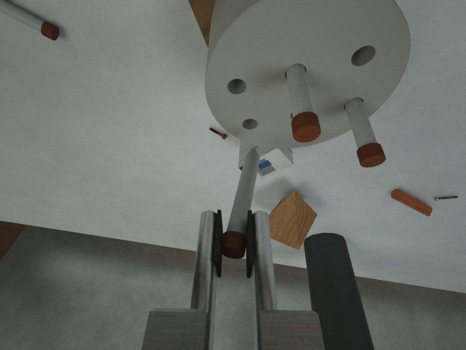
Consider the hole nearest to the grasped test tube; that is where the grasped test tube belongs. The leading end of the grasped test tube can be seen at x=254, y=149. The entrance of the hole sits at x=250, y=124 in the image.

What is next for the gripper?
Swing the grasped test tube's tail end 10° to the right and 15° further from the camera, pivoting on its tip. Move the grasped test tube 2.0 mm to the left and 6.0 mm nearer to the camera. Then push it straight in.
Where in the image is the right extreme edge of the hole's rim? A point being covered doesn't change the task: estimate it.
x=257, y=124
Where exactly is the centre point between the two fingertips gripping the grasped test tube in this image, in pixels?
x=234, y=222
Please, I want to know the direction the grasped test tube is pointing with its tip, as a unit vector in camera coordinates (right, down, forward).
[0.20, -0.71, 0.67]
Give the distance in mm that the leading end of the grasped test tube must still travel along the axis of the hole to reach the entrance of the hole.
14.4 mm
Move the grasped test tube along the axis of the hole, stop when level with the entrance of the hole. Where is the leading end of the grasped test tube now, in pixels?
x=253, y=130
